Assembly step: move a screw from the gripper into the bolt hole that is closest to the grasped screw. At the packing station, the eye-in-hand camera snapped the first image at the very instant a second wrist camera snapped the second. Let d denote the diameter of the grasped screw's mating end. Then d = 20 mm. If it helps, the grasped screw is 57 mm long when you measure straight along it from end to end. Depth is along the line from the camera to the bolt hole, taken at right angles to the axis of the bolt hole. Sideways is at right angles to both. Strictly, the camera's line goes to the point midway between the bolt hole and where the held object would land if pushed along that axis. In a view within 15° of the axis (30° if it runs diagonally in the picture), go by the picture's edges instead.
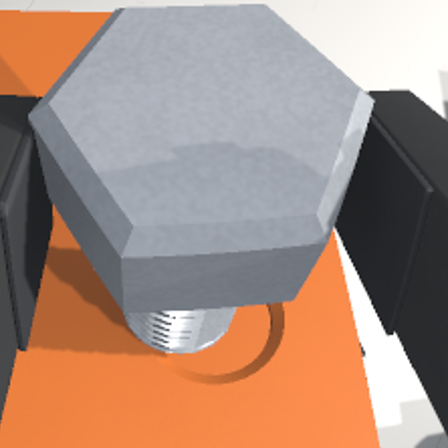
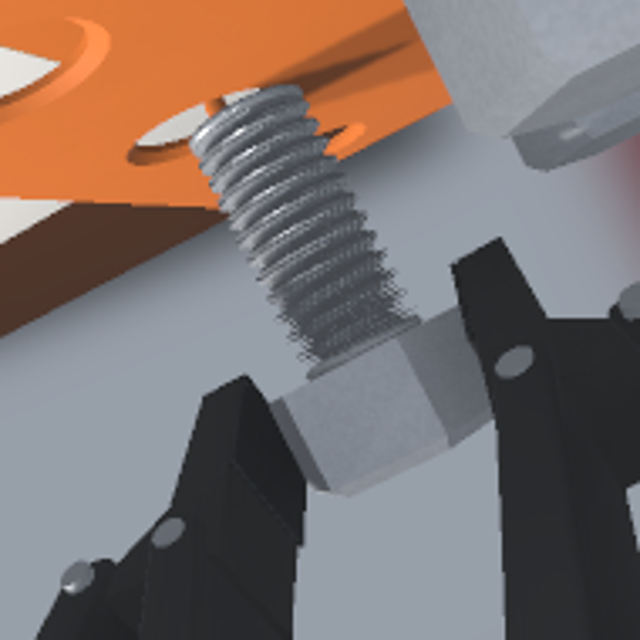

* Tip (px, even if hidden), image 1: (178, 303)
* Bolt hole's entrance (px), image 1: (213, 316)
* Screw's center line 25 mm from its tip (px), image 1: (188, 242)
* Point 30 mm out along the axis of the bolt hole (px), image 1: (249, 243)
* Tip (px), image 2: (244, 115)
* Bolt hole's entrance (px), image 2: (203, 128)
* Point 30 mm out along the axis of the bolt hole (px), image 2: (282, 308)
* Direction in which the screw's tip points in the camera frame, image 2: [-0.46, -0.88, 0.15]
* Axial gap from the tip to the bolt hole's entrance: 0.6 mm
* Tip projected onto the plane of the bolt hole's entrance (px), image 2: (242, 111)
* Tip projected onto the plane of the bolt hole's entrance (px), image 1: (177, 304)
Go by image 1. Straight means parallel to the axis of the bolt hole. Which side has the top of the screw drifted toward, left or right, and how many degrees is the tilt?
Left, 3°
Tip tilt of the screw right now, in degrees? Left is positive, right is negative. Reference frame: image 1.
-3°
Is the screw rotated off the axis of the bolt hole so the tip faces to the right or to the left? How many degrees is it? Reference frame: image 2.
Left, 3°
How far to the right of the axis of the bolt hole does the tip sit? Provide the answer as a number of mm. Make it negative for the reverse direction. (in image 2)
+6.5
